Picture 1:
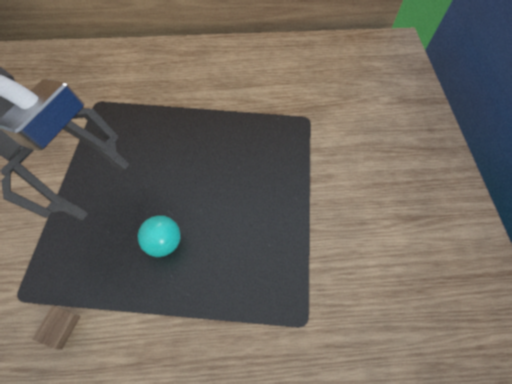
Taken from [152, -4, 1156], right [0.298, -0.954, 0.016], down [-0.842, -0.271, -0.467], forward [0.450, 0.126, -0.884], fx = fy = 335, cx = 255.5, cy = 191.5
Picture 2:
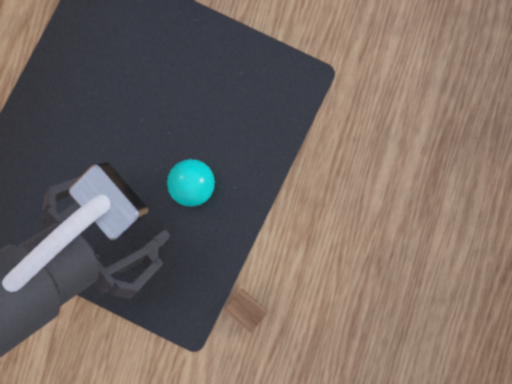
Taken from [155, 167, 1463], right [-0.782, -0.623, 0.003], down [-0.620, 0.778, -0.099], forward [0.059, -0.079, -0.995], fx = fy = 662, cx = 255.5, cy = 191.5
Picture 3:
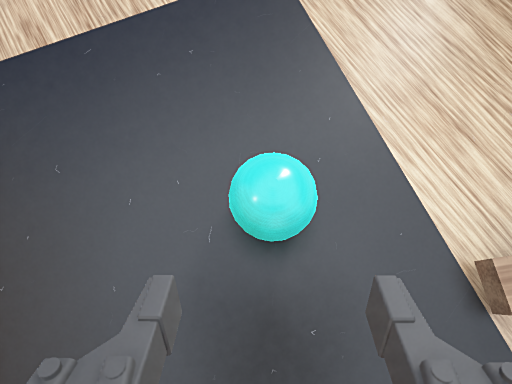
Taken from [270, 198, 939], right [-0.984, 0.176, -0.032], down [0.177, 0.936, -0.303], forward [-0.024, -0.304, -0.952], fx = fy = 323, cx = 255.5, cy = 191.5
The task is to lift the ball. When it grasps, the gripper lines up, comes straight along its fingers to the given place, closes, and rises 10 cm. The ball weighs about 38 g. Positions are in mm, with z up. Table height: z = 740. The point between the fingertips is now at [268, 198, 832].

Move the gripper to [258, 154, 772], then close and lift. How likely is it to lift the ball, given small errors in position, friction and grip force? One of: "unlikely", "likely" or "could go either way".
could go either way

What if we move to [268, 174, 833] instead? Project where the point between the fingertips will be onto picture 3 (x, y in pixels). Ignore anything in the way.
[259, 219]
